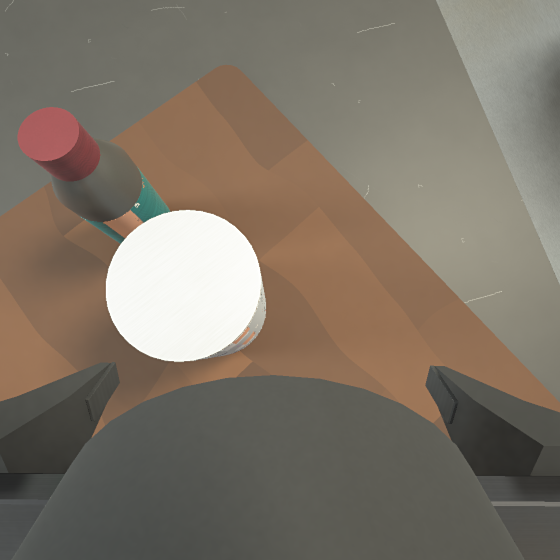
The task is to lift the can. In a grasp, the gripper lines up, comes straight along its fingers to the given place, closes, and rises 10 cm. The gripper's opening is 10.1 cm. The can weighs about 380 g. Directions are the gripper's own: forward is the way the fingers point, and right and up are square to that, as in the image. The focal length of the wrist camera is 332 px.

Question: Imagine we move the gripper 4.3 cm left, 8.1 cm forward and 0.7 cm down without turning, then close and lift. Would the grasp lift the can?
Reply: Yes.

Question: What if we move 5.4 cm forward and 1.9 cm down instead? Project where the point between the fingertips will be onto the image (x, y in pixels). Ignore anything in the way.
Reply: [274, 334]

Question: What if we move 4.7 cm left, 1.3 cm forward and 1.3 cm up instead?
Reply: [137, 316]

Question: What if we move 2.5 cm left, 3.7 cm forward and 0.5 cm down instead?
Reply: [216, 325]
